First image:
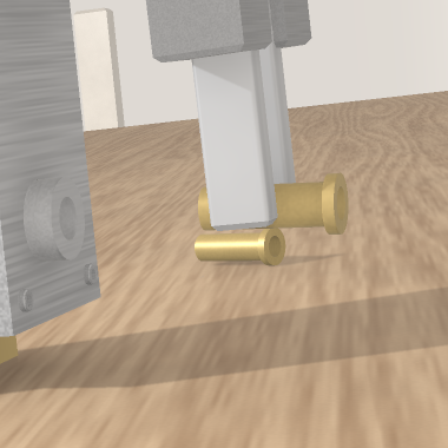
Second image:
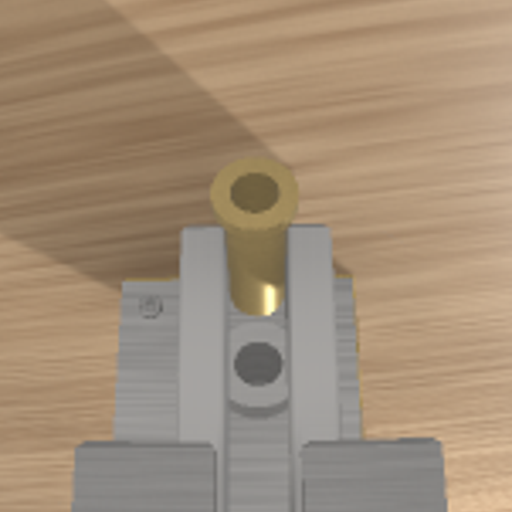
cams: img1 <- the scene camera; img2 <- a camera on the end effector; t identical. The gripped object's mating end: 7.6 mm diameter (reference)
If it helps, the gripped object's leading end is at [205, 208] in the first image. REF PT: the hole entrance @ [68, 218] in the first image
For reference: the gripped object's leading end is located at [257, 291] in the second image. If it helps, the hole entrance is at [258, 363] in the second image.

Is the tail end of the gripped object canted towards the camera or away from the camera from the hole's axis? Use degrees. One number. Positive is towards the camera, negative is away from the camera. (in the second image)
-2

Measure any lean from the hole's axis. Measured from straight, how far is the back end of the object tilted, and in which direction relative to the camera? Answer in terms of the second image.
2°, away from the camera

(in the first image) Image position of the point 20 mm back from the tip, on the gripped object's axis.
[318, 204]

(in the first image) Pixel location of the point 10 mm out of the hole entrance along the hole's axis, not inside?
[119, 214]

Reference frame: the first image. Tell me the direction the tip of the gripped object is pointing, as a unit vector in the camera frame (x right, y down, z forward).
[-0.88, 0.00, 0.47]

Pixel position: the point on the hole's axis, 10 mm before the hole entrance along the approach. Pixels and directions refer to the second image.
[257, 339]

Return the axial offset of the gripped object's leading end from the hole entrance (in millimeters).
26 mm

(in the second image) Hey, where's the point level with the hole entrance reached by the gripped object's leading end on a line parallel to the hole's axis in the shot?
[258, 363]

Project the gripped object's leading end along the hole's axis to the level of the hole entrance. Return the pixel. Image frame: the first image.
[68, 218]

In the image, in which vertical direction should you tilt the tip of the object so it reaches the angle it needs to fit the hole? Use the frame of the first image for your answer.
Down

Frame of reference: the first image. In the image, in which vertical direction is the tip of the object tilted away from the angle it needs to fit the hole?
Up
